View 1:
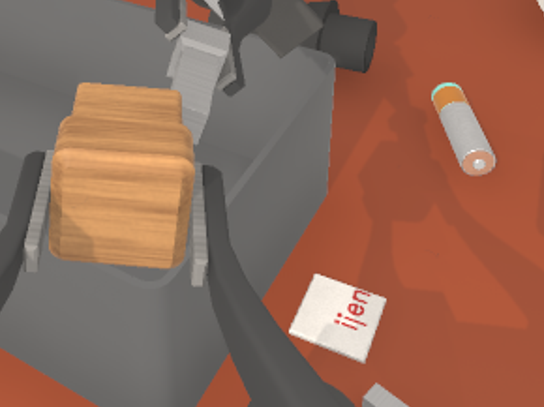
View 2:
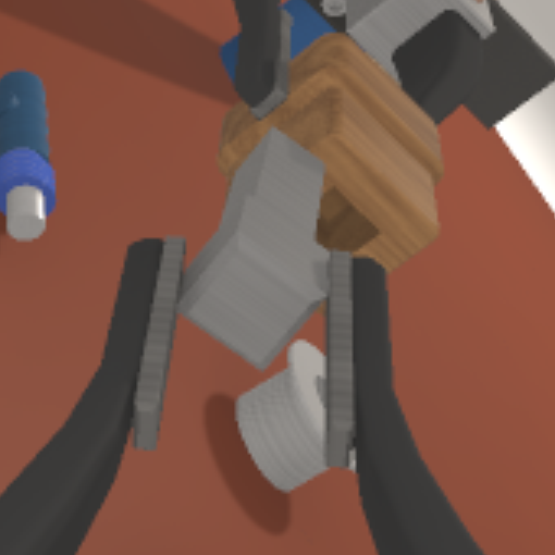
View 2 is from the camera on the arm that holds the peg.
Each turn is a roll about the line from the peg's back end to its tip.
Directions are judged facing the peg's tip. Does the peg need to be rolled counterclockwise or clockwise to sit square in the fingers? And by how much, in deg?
Clockwise, 32°
